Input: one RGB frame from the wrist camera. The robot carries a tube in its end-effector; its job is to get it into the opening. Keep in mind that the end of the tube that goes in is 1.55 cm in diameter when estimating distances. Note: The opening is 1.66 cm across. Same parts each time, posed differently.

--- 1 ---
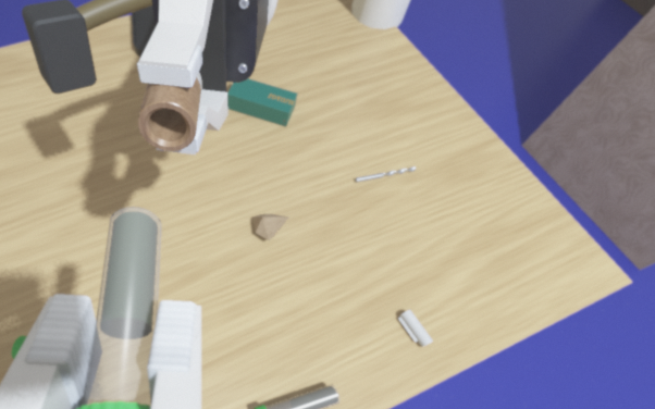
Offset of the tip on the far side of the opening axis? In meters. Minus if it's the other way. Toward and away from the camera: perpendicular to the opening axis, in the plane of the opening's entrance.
-0.0175

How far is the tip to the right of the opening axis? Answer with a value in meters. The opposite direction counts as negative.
-0.0043
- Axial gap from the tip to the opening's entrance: 0.0697 m

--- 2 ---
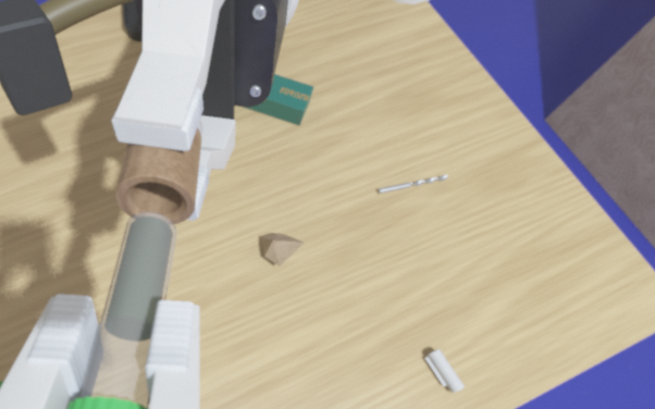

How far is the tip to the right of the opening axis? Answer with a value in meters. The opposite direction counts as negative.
0.0002
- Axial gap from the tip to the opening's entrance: 0.0096 m

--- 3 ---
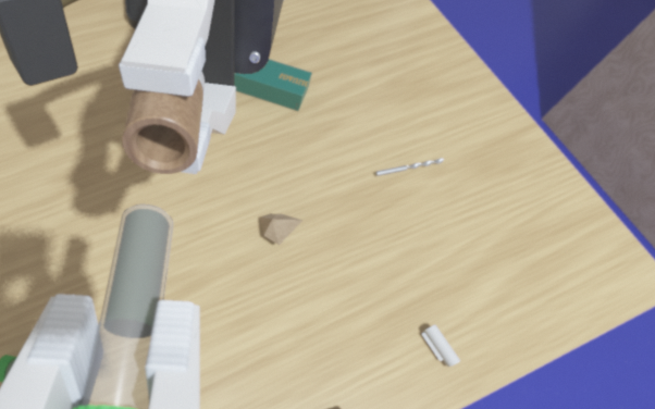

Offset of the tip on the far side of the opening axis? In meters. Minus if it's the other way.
0.0000

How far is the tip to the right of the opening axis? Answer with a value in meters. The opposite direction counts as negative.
0.0000
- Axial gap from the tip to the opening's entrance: 0.0297 m

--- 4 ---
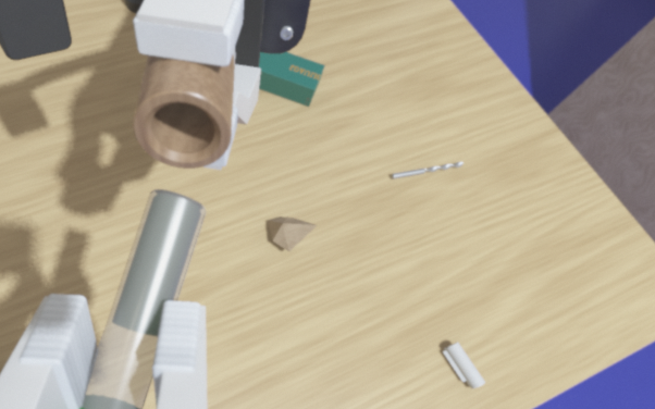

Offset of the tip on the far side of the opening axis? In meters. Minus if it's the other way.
0.0099

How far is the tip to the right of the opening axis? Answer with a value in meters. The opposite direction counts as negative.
0.0014
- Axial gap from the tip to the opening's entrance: 0.0133 m

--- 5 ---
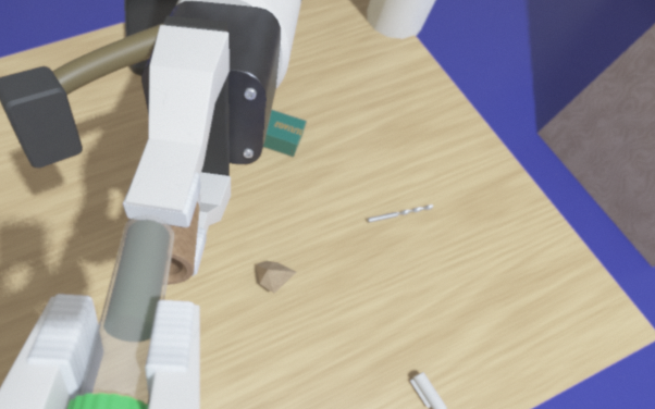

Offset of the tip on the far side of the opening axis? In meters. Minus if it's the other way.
-0.0266

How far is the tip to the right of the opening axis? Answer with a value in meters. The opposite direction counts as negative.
-0.0052
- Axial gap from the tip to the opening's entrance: 0.0023 m

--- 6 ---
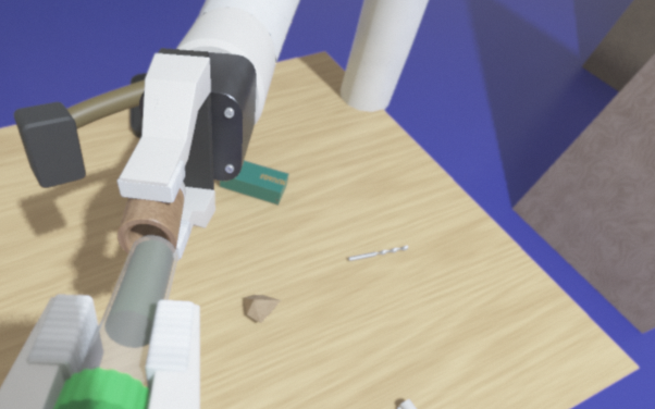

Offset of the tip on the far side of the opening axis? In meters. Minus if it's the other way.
-0.0271

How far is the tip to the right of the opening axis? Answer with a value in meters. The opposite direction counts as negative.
0.0036
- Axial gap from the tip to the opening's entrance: 0.0312 m

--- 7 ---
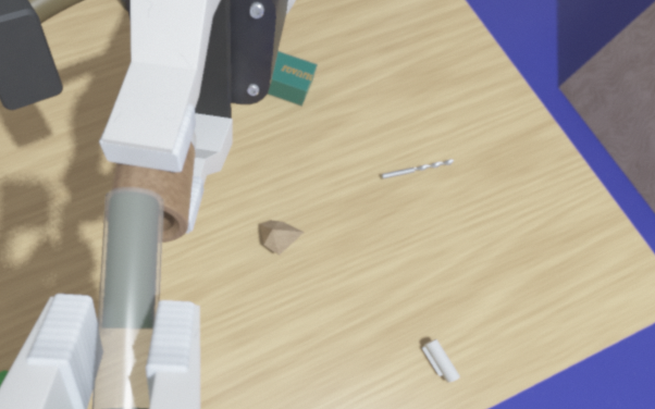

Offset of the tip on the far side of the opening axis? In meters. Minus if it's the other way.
-0.0169

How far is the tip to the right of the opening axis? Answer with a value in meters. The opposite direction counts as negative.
-0.0046
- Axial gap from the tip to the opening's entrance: 0.0021 m

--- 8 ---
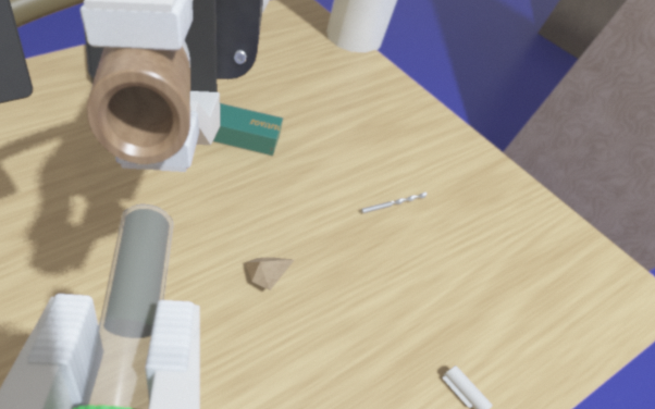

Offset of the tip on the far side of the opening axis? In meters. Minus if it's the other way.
0.0297

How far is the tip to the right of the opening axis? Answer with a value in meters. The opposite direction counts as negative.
0.0050
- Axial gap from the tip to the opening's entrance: 0.0025 m
